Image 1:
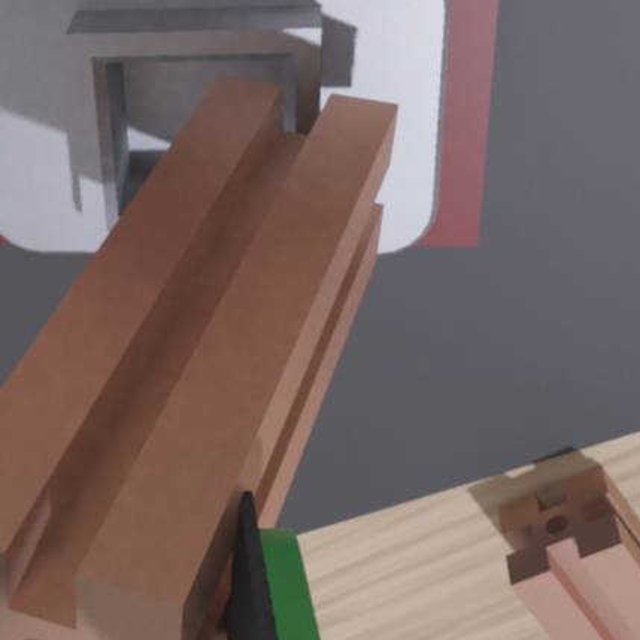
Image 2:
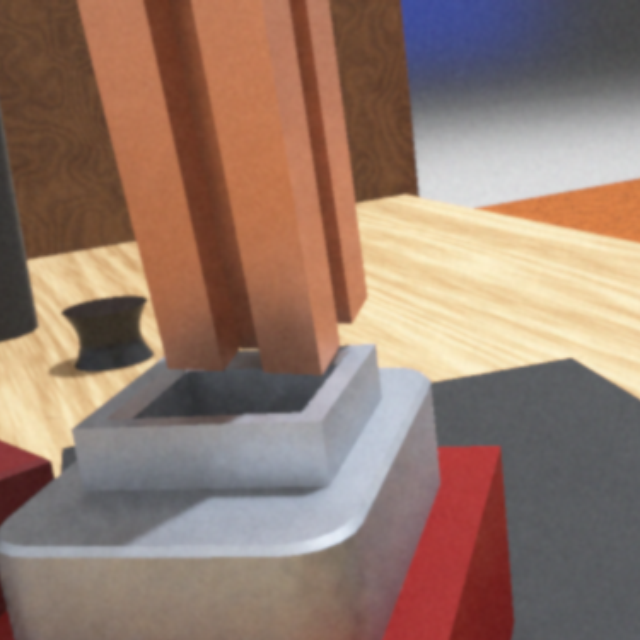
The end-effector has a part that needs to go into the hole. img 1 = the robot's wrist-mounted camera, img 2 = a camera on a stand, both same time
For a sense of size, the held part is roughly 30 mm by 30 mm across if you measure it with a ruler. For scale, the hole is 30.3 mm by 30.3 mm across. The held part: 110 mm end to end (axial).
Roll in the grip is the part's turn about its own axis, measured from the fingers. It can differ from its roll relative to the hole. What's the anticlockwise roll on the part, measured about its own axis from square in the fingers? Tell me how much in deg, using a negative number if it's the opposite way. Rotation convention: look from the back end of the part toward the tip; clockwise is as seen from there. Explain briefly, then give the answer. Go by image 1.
Across its tip, its midline runs from (215, 152) to (387, 184)
Square in the fingers, that would run from (215, 151) to (387, 185)
So it's rolled about 1° anticlockwise
Final answer: 1

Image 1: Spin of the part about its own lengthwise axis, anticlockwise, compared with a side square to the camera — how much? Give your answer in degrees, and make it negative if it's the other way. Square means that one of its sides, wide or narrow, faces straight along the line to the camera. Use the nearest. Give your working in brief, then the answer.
Across its tip, its midline runs from (215, 152) to (387, 184)
Square to the camera, that would run from (221, 129) to (379, 207)
So it's rolled about 19° anticlockwise
Final answer: 19

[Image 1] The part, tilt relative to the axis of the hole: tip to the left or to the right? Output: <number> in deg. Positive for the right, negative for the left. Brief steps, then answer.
Tip at (299, 168)
50 mm back along its center line: (212, 335)
If it were straight, that would be at (292, 332)
The difference has a component of 78.3 px to the left
At about 7.2 px/mm, that's 78.3 / 7.2 = 10.9 mm
Its back end leans asin(10.9 / 50) = 13° that way, so its tip points to the right
Final answer: 13

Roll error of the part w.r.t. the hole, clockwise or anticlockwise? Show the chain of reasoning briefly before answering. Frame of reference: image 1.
Across its tip, its midline runs from (215, 152) to (387, 184)
Matched to the hole, that would run from (215, 159) to (388, 177)
So it's rolled about 5° clockwise
Final answer: clockwise

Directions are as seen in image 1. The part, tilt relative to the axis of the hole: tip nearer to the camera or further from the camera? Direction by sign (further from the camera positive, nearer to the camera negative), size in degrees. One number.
-4

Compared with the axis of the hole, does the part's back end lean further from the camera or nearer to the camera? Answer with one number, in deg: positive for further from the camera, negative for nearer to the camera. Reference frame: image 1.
4
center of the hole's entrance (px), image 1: (195, 147)
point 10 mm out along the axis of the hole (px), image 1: (190, 173)
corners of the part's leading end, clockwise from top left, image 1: (219, 74), (399, 104), (376, 258), (211, 225)
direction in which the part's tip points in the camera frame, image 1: [0.37, -0.54, 0.75]
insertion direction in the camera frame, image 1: [0.16, -0.53, 0.83]
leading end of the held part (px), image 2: (271, 332)
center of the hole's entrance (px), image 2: (234, 383)
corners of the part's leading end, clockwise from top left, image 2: (227, 294), (367, 297), (322, 375), (167, 369)
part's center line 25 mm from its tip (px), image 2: (248, 209)
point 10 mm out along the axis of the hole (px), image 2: (226, 329)
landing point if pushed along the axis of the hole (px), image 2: (274, 353)
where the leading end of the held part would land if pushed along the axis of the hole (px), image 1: (300, 157)
